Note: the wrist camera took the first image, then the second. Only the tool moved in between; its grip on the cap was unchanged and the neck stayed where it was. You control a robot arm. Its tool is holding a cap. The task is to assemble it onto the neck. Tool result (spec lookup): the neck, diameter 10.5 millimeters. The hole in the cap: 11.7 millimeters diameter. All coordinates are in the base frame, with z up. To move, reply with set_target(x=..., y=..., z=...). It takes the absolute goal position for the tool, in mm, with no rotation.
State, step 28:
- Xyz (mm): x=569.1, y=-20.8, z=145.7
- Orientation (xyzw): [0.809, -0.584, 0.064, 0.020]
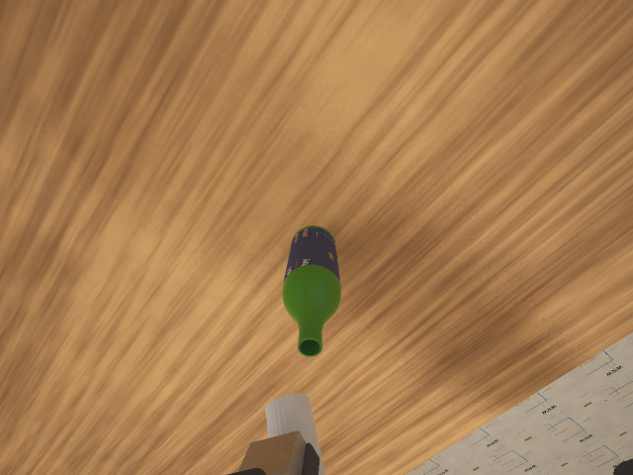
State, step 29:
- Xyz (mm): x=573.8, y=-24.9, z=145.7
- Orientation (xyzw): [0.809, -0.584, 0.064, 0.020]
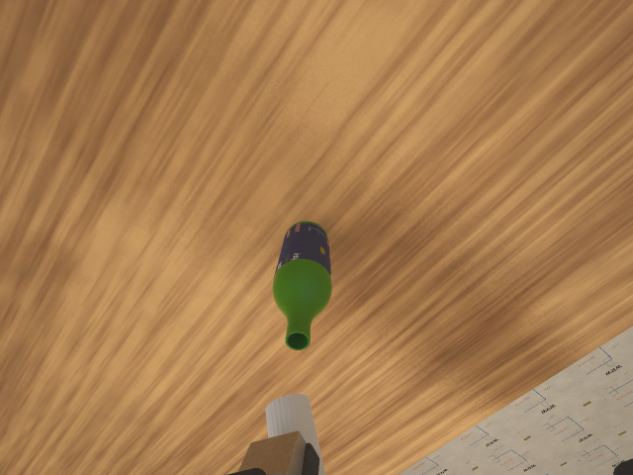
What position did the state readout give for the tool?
x=573.8, y=-24.9, z=145.7
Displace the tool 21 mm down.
set_target(x=573.8, y=-24.9, z=124.7)
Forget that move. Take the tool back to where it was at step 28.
set_target(x=569.1, y=-20.8, z=145.7)
